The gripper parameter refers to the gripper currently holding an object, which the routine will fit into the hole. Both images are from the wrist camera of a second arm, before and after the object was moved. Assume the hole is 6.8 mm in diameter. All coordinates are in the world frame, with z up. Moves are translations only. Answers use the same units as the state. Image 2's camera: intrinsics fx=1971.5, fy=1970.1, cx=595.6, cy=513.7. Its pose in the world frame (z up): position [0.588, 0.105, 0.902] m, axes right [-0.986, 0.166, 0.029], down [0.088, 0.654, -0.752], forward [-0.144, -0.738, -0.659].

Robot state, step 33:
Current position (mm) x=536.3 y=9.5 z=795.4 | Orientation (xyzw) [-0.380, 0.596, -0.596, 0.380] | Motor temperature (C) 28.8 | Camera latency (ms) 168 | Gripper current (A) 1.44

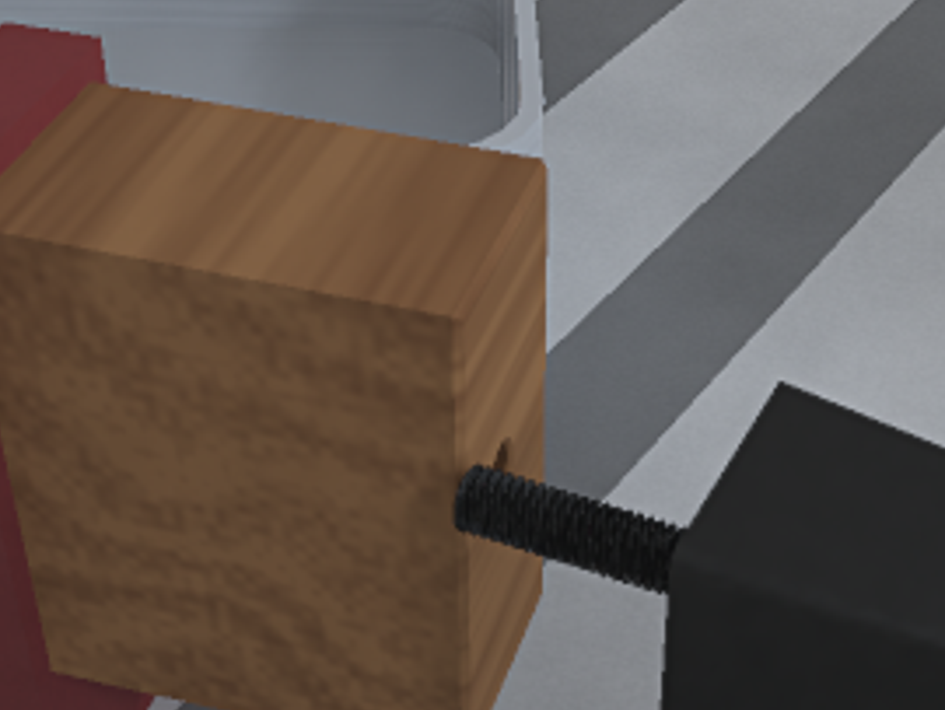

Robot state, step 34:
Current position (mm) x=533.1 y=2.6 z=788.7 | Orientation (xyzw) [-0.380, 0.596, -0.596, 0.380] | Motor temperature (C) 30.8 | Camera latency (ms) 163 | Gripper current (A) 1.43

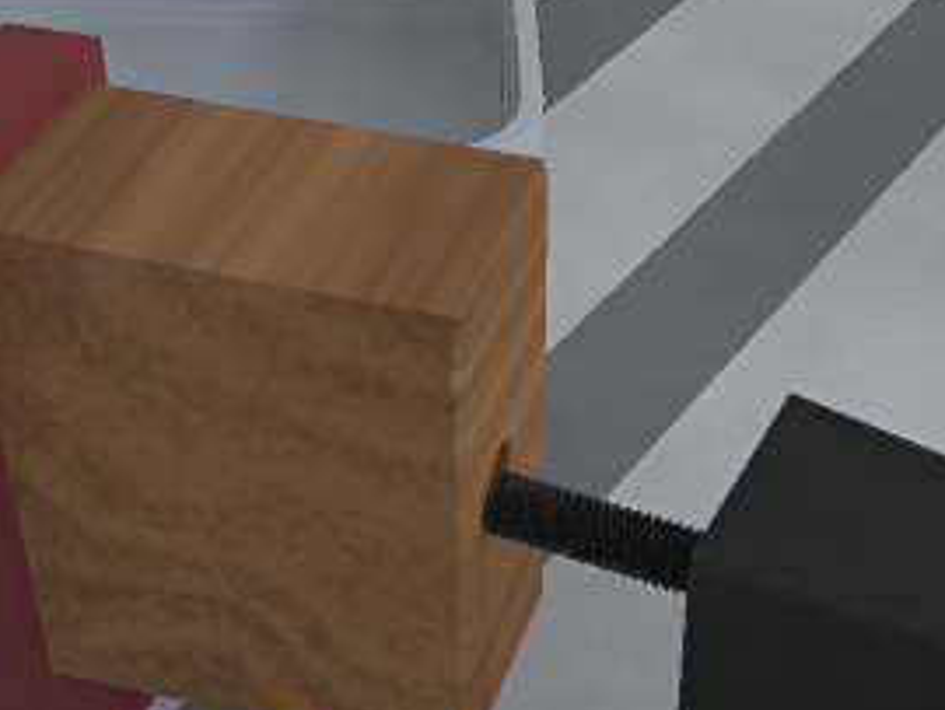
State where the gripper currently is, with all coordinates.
x=533.1 y=2.6 z=788.7

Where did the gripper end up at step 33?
x=536.3 y=9.5 z=795.4
